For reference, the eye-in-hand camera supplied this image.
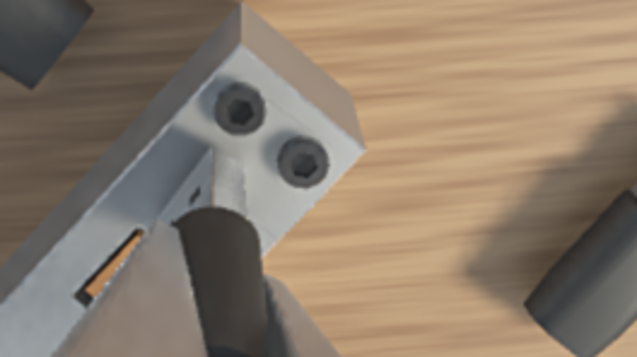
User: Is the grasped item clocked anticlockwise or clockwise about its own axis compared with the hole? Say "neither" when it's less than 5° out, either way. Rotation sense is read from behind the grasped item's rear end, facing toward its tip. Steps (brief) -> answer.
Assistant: Across its tip, its midline runs from [181, 184] to [215, 201]
Matched to the hole, that would run from [183, 182] to [214, 203]
So it's rolled about 8° anticlockwise
=> Anticlockwise
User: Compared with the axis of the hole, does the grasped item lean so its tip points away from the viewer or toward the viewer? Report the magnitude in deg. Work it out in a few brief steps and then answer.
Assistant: If it were straight, the grasped item would be seen about 22° from end-on
It's seen about 34° from end-on
Its rear end leans 34 - 22 = 12° away from the viewer, so its tip points toward the viewer
=> 12° toward
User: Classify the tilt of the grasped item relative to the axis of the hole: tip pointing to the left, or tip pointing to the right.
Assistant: Left
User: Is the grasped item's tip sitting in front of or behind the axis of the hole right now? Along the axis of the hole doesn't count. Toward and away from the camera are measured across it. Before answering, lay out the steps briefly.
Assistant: Tip at [198, 192], hole at [120, 274]
Gap along the axis ≈ 1.3 mm
Pushed straight in, it lands at [199, 188]
Its miss has a component of 98.8 px toward the viewer
Scale that way ≈ 7.87 px/mm
Offset = 98.8 / 7.87 = 12.6 mm
=> In front
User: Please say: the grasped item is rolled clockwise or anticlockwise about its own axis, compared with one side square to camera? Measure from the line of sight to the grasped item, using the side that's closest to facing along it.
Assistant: Clockwise
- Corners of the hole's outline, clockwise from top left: [138, 225], [171, 251], [103, 321], [70, 296]
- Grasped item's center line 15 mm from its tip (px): [200, 274]
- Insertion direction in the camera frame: [0.06, -0.21, 0.98]
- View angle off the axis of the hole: 26°
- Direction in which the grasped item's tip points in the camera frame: [0.01, -0.41, 0.91]
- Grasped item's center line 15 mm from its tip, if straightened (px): [192, 247]
